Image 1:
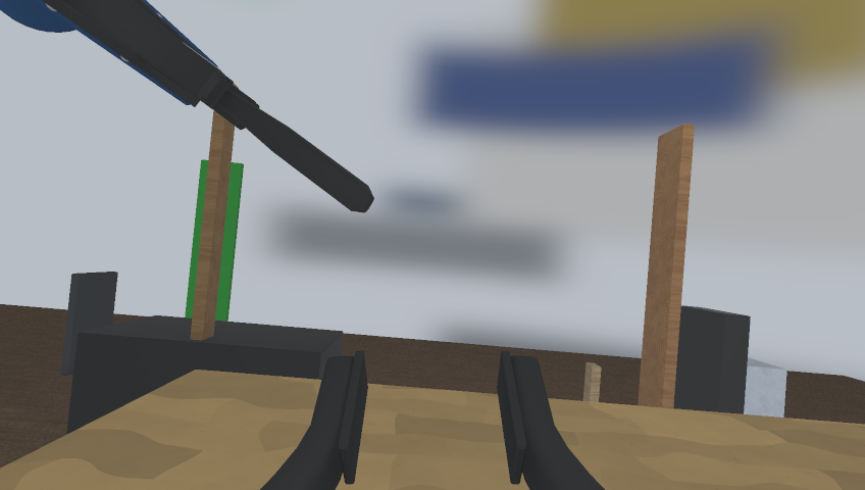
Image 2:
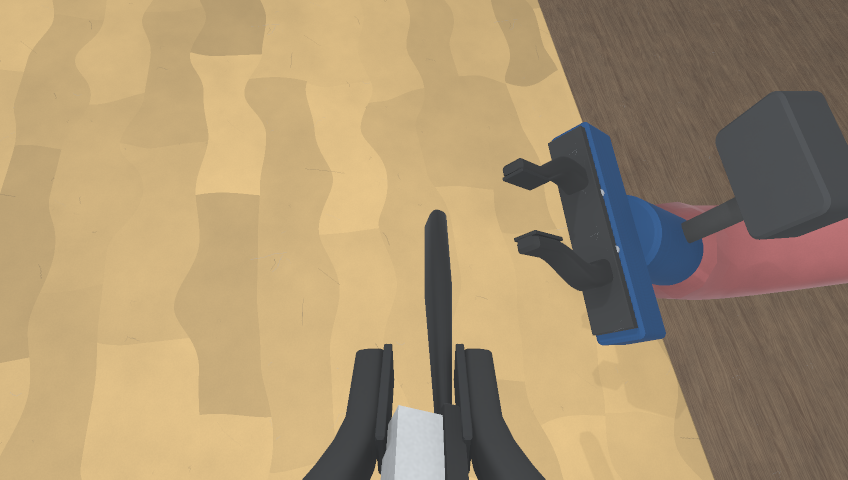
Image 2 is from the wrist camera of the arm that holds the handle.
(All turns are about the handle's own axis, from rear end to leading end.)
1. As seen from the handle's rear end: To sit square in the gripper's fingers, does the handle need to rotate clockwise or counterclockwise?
counterclockwise
